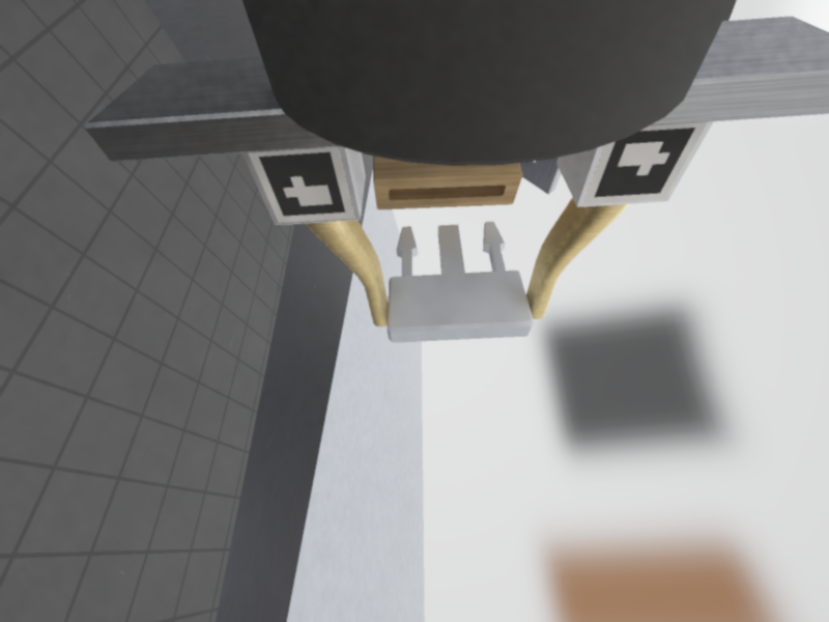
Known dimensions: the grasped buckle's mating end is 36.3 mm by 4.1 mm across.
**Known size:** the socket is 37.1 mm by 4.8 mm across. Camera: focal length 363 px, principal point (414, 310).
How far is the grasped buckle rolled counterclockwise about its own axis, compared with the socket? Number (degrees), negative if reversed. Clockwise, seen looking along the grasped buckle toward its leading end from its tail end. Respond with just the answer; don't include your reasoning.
3
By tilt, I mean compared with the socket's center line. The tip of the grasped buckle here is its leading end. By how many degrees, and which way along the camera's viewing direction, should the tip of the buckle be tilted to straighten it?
12° toward the camera
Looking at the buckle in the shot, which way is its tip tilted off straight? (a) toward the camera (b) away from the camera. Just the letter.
b
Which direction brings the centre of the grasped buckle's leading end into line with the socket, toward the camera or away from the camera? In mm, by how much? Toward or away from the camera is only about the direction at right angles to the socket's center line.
Toward, 15.8 mm
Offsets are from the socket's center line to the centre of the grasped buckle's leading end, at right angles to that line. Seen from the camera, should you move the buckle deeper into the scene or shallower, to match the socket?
Shallower
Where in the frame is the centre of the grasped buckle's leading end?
(447, 228)
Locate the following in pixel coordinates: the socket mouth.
(446, 192)
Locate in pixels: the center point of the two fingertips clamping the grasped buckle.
(456, 314)
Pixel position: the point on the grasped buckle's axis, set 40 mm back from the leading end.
(458, 318)
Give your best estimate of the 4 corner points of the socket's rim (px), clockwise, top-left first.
(387, 189), (506, 184), (503, 196), (388, 200)
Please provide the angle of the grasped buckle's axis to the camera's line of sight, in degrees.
40 degrees
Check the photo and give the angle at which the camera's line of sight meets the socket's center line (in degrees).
46 degrees
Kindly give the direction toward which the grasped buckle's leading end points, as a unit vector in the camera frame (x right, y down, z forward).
[-0.02, -0.79, 0.62]
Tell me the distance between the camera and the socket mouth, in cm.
12.2 cm
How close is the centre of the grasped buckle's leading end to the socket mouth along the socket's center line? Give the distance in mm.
1.4 mm
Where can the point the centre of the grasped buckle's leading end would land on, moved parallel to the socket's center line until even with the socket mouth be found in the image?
(447, 225)
